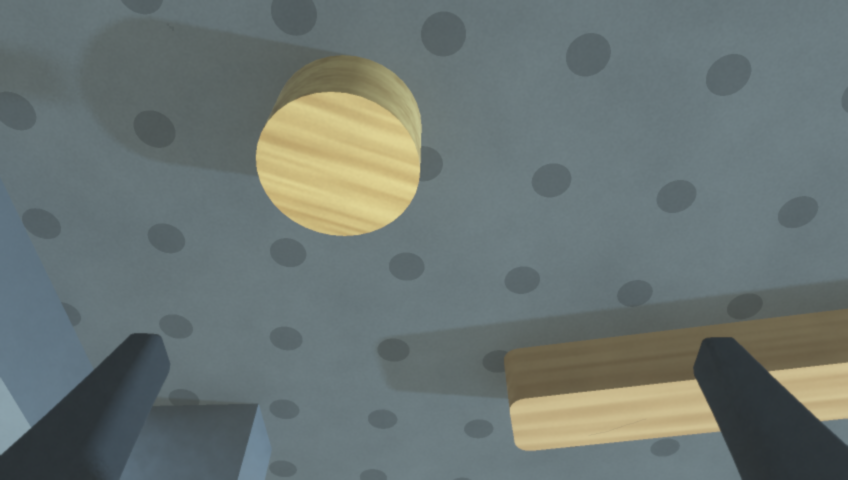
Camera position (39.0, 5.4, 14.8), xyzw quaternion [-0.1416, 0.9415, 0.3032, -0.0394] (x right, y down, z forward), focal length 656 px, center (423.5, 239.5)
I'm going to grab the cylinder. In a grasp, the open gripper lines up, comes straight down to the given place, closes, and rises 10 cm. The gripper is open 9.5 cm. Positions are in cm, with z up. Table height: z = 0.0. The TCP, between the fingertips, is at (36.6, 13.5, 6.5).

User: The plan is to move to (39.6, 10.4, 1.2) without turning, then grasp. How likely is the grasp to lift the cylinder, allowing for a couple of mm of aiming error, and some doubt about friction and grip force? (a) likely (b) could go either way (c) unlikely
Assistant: c

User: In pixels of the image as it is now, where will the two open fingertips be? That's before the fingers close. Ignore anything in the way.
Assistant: (109, 41) and (561, 41)

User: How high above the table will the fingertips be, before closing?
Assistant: 1.2 cm

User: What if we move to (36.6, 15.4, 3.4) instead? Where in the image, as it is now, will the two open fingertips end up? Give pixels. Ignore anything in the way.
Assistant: (203, 312) and (611, 315)
